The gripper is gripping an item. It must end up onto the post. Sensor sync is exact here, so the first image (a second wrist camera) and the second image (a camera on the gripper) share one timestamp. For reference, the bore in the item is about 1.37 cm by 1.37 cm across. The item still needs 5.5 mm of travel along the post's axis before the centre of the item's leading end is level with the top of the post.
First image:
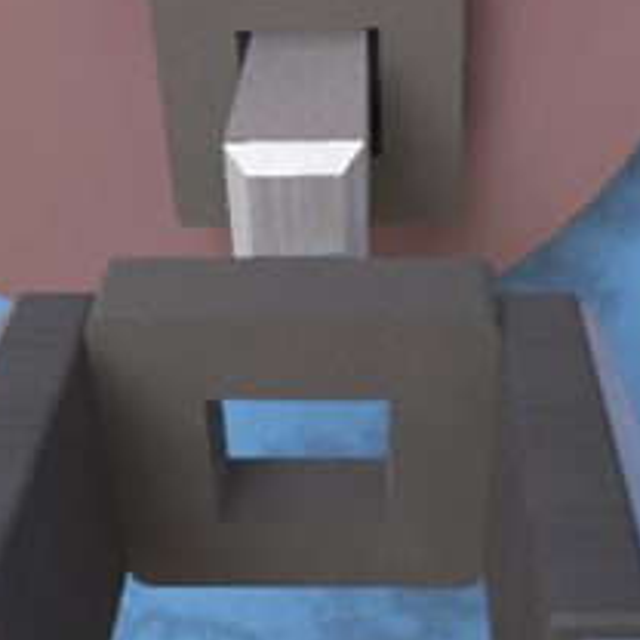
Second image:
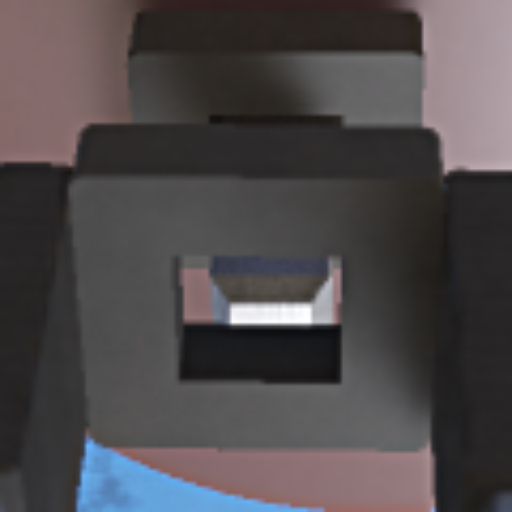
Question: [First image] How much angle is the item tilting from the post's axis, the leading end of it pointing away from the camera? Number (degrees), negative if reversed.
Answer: -5
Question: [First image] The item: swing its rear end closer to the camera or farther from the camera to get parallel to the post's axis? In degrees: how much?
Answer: 5 deg closer
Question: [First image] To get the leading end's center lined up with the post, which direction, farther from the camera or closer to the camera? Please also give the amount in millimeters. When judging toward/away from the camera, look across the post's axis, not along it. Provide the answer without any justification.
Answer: 14.1 mm closer
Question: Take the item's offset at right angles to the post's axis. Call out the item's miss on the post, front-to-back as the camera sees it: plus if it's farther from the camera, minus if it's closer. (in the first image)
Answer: +14.1 mm
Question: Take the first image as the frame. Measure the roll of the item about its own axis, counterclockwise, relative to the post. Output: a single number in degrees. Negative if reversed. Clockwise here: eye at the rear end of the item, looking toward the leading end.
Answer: -1
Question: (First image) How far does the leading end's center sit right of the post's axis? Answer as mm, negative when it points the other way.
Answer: 2.2
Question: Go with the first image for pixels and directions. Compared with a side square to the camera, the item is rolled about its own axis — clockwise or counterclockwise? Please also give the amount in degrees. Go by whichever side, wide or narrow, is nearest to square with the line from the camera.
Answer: 6 deg counterclockwise
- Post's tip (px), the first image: [296, 215]
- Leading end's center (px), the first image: [305, 398]
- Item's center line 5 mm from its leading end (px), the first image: [301, 442]
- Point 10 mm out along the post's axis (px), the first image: [288, 284]
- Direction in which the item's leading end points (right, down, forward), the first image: [0.01, -0.57, 0.82]
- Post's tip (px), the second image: [271, 332]
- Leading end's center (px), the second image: [261, 263]
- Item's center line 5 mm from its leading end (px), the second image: [259, 301]
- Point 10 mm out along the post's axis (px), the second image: [267, 415]
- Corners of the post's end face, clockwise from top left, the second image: [229, 304], [310, 304], [311, 360], [232, 360]
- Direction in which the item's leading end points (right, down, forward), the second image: [0.02, -0.56, 0.83]
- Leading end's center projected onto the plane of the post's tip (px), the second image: [263, 219]
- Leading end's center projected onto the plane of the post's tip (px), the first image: [309, 358]
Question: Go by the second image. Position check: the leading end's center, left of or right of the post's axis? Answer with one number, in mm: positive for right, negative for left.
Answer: -1.2
